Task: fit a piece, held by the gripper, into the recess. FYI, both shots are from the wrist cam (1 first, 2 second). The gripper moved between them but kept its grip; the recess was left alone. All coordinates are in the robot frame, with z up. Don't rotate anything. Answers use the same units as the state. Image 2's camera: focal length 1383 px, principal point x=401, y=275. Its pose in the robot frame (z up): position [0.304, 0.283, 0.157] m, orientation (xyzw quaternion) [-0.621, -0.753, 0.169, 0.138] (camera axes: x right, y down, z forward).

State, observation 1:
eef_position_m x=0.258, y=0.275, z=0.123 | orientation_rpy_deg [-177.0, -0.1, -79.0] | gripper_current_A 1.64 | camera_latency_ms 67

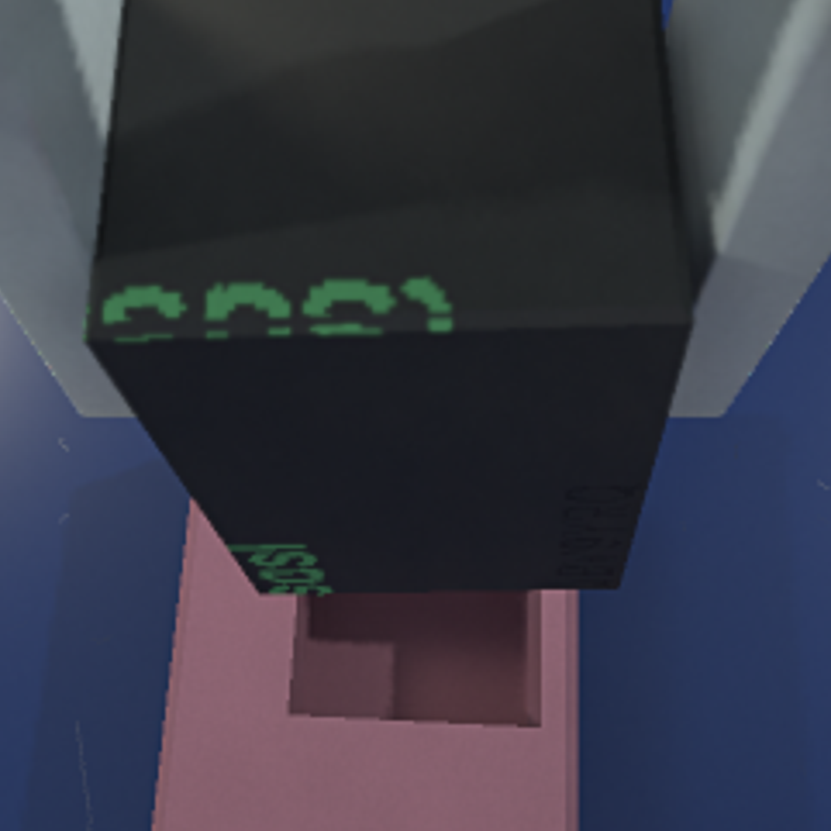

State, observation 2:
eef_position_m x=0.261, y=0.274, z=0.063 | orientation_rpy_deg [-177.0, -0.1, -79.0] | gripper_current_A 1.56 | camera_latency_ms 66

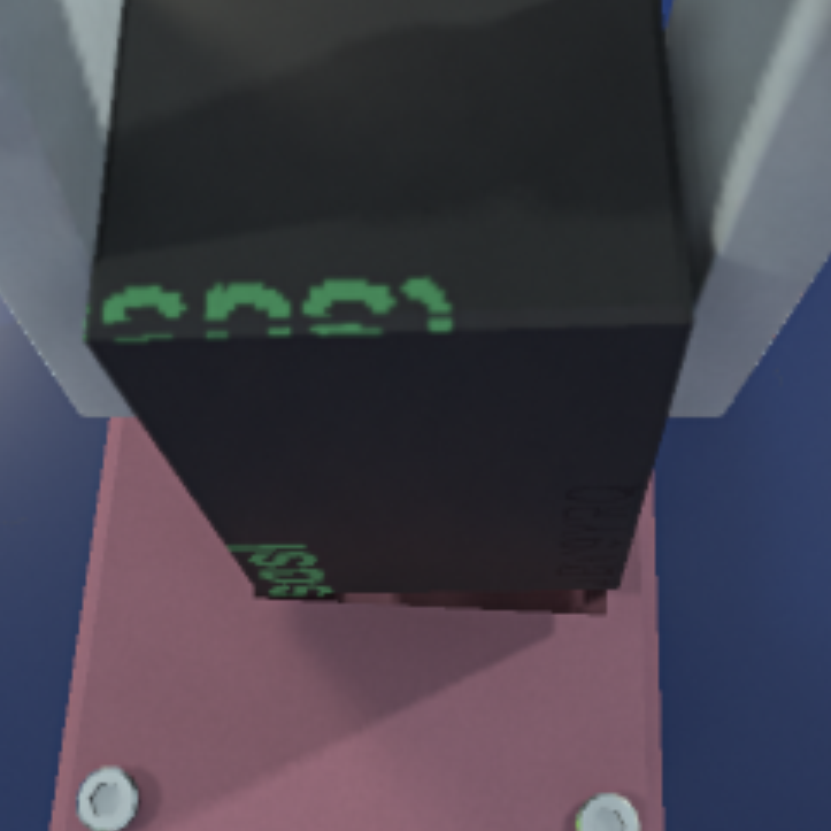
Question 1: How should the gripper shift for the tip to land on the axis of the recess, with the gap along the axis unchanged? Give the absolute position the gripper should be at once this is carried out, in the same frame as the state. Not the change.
x=0.261, y=0.274, z=0.063

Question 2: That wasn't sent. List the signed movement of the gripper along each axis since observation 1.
x=0.003, y=-0.001, z=-0.060
